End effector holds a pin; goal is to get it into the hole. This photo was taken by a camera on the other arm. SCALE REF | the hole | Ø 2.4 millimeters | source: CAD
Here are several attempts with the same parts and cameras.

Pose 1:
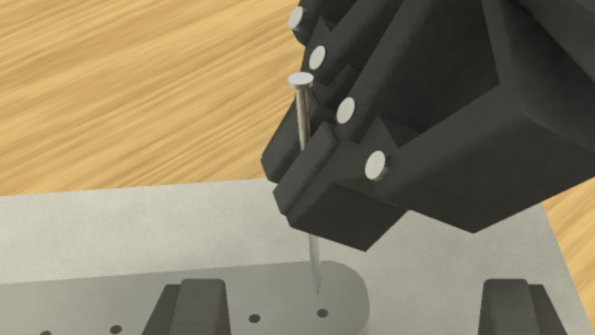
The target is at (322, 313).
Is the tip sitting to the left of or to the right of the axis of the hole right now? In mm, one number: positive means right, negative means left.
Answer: -0.8

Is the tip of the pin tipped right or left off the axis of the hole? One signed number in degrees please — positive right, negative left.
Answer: 2

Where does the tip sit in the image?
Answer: (317, 294)

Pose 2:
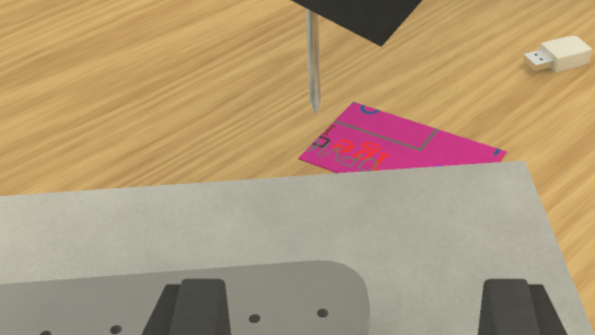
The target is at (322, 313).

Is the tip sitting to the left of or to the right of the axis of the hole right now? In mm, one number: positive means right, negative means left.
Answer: 0.0

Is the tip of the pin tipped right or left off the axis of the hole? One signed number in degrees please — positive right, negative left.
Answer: 0

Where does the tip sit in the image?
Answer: (315, 113)

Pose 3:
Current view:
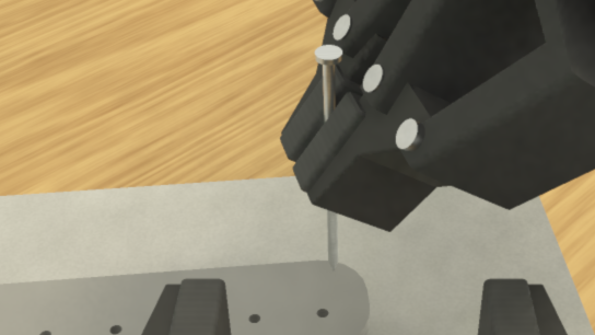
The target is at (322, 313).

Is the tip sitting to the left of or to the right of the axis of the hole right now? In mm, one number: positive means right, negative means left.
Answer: 2.4

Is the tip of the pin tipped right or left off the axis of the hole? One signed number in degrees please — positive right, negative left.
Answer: 0

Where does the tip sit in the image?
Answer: (333, 270)

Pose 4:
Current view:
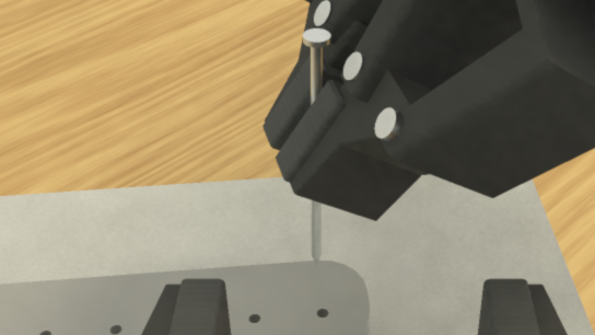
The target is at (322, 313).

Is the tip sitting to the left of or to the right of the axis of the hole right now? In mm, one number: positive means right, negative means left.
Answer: -0.9

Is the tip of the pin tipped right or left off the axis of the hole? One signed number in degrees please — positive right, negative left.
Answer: -2

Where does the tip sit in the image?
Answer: (316, 264)

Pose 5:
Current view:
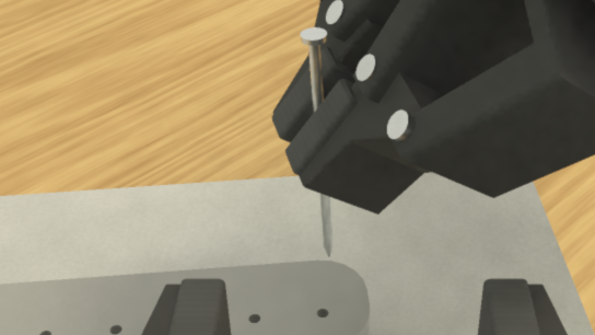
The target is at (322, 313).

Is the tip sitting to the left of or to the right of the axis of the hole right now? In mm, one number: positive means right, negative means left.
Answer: 1.7

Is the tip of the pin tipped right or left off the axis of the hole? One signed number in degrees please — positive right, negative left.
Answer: 2

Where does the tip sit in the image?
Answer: (329, 256)

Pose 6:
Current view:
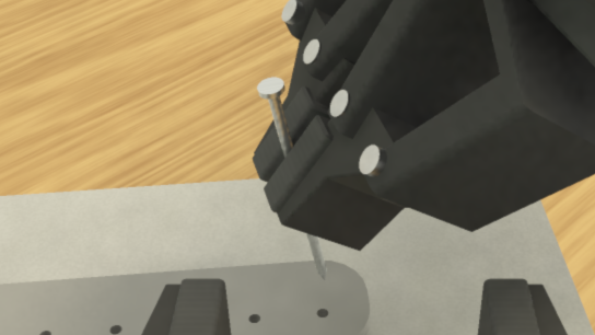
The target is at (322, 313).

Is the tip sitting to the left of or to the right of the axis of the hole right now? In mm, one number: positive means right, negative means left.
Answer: 0.6

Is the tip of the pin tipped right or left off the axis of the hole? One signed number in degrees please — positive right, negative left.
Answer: 9

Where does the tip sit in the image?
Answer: (324, 279)

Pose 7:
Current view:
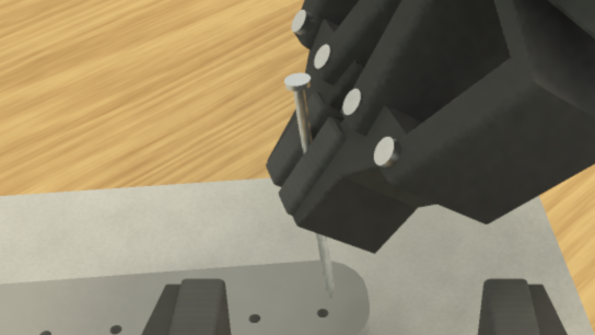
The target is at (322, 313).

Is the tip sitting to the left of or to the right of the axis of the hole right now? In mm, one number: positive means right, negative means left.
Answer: 1.8

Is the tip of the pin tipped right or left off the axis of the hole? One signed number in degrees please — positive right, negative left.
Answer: 5

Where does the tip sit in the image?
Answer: (331, 298)

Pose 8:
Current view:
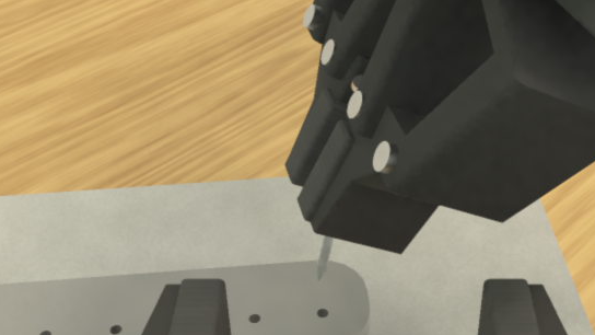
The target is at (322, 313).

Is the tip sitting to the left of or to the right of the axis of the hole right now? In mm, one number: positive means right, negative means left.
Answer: -0.6

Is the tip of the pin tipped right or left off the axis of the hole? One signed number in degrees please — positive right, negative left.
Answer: -10

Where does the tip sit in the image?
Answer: (318, 280)
